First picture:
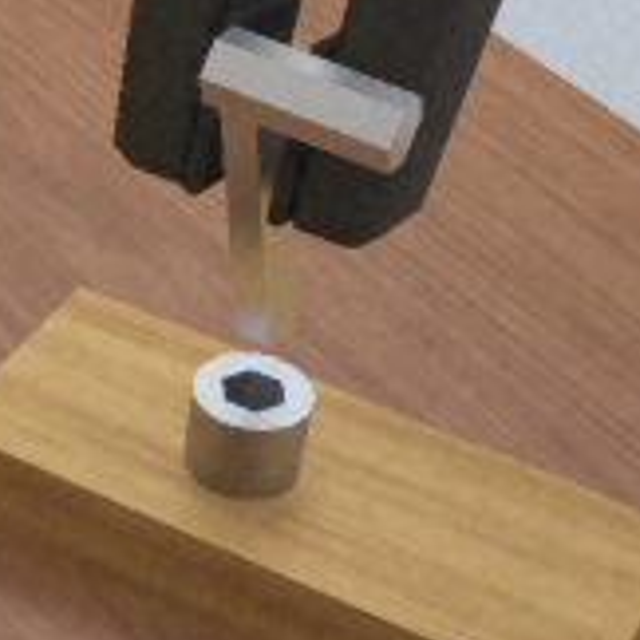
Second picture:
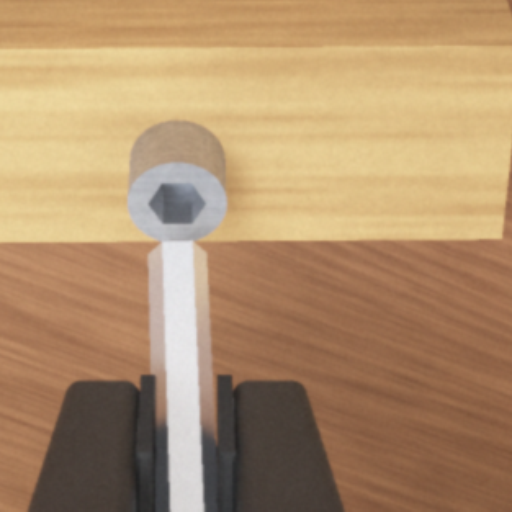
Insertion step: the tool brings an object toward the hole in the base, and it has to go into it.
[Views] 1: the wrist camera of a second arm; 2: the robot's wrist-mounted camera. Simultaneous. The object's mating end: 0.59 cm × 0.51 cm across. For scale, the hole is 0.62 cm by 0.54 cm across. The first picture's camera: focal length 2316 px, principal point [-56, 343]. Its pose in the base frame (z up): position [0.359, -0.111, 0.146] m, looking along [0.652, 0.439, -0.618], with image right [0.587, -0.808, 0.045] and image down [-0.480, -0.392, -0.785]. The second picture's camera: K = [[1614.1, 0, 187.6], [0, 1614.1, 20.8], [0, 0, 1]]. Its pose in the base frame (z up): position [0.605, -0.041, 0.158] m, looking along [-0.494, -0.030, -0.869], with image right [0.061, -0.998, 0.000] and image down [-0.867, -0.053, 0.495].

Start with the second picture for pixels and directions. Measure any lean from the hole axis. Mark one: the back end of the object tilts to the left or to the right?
right
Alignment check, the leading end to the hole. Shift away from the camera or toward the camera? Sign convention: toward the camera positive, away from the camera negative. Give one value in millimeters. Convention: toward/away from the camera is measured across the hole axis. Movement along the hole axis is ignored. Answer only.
0.0
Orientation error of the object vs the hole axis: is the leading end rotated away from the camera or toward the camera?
toward
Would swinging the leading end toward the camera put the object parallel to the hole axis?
no
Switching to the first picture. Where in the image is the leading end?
[266, 318]
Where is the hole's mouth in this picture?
[253, 390]
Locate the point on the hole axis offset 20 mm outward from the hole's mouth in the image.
[284, 201]
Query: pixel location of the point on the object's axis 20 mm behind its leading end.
[259, 186]
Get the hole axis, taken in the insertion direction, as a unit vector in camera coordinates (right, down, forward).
[-0.05, 0.78, 0.62]
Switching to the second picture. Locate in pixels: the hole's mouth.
[177, 203]
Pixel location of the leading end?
[177, 250]
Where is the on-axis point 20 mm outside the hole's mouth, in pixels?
[175, 328]
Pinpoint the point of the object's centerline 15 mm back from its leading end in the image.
[182, 389]
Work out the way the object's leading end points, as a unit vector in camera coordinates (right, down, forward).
[-0.04, -0.80, 0.60]
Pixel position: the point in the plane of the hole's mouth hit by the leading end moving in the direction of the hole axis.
[177, 203]
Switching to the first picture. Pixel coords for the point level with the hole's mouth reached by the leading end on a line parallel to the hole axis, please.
[254, 390]
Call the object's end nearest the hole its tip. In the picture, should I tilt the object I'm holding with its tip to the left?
Yes
